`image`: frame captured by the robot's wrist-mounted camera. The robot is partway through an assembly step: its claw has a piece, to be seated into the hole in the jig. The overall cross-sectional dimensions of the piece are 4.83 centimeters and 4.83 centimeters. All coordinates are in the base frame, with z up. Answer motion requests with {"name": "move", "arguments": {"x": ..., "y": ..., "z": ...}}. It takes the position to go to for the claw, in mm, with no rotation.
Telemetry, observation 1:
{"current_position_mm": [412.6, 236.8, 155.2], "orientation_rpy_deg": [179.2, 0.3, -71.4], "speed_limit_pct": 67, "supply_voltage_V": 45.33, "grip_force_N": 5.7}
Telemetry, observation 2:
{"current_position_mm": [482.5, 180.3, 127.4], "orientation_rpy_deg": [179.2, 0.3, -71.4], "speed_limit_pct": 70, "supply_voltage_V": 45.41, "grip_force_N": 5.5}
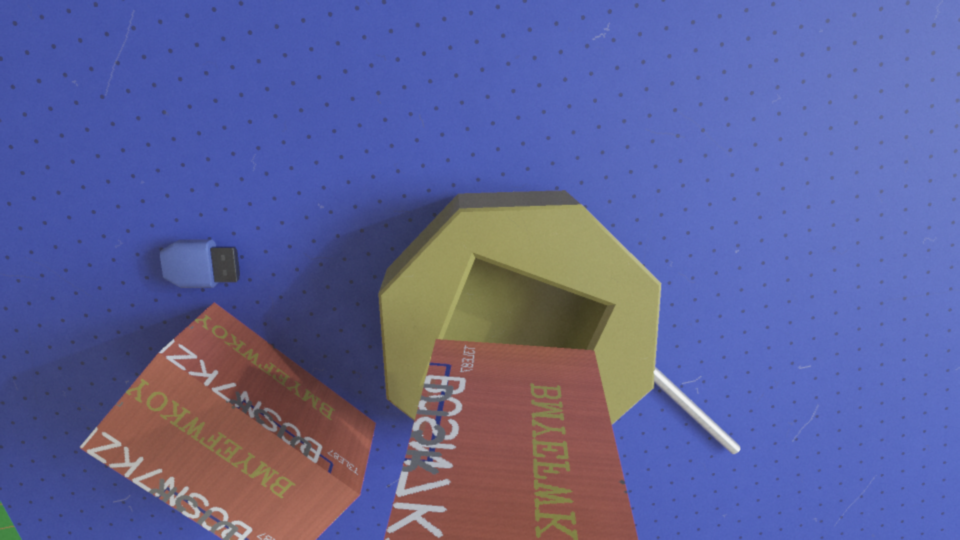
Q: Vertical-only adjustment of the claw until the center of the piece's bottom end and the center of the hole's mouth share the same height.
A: {"name": "move", "arguments": {"x": 482.5, "y": 180.3, "z": 94.5}}
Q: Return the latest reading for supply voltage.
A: 45.41 V
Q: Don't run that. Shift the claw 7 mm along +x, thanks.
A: {"name": "move", "arguments": {"x": 489.5, "y": 180.3, "z": 127.4}}
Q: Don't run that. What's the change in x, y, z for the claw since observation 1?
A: [69.9, -56.5, -27.8]
